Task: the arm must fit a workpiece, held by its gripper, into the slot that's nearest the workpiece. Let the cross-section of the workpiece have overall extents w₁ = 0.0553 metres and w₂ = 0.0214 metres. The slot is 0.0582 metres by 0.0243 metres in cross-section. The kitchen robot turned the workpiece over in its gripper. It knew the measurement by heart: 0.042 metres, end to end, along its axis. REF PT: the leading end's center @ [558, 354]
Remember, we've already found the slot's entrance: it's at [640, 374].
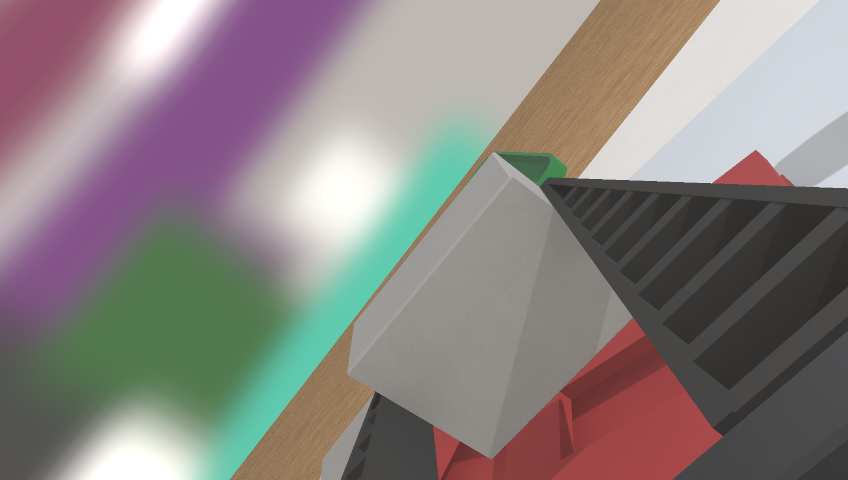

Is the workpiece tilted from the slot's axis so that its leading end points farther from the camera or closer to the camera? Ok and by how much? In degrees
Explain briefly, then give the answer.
Leading end at [558, 354]
30 mm back along its center line: [462, 288]
If it were straight, that would be at [463, 283]
The difference has a component of 2.2 px closer to the camera
At about 1.37 px/mm, that's 2.2 / 1.37 = 1.6 mm
Its back end leans asin(1.6 / 30) = 3° that way, so its leading end points farther from the camera
Answer: Farther, 3°

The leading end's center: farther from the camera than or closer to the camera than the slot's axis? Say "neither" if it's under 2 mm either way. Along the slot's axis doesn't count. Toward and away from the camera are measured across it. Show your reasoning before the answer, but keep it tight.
Leading end at [558, 354], slot at [640, 374]
Gap along the axis ≈ 24.4 mm
Pushed straight in, it lands at [630, 406]
Its miss has a component of 10.8 px closer to the camera
Scale that way ≈ 2.63 px/mm
Offset = 10.8 / 2.63 = 4.1 mm
Answer: Closer

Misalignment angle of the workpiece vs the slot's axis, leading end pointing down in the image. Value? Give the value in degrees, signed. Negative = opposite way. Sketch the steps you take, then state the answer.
Leading end at [558, 354]
30 mm back along its center line: [462, 288]
If it were straight, that would be at [463, 283]
The difference has a component of 3.8 px down in the image
At about 4.36 px/mm, that's 3.8 / 4.36 = 0.9 mm
Its back end leans asin(0.9 / 30) = 2° that way, so its leading end points up in the image
Answer: -2

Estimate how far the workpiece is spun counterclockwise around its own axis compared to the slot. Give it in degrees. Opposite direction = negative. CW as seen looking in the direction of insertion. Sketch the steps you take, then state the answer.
Across its leading end, its midline runs from [487, 427] to [638, 271]
Matched to the slot, that would run from [485, 404] to [650, 291]
So it's rolled about 17° counterclockwise
Answer: 17

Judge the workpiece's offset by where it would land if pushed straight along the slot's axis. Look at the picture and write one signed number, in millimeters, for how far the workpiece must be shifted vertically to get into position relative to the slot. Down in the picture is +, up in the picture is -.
-8.1 mm

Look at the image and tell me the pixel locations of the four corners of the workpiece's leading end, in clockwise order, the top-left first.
[621, 254], [658, 292], [493, 457], [481, 402]

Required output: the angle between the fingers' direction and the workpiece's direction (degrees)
87°

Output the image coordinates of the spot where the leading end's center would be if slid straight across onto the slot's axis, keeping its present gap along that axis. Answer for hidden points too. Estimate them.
[571, 322]
